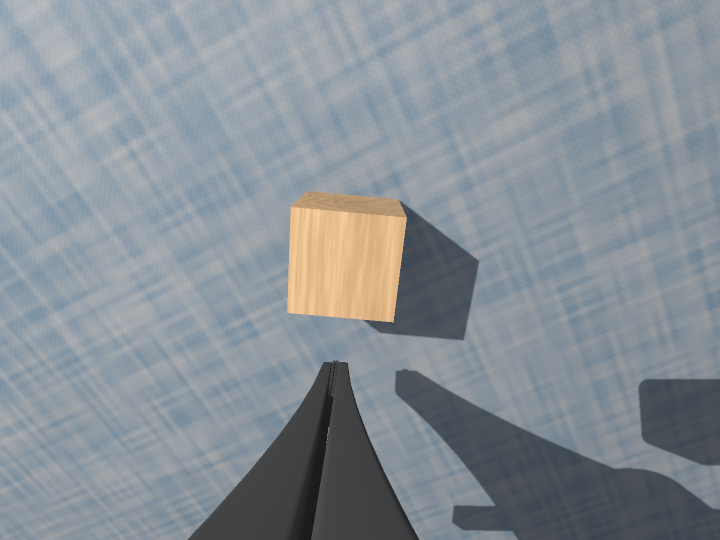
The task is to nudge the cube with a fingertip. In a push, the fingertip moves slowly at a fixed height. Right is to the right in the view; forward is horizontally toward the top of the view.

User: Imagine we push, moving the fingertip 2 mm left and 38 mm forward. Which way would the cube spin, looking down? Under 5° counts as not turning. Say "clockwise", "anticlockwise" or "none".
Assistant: clockwise

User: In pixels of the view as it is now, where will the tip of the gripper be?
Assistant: [324, 261]

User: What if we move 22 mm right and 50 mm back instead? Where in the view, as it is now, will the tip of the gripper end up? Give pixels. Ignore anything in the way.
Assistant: [400, 495]

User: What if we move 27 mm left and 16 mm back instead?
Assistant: [254, 416]
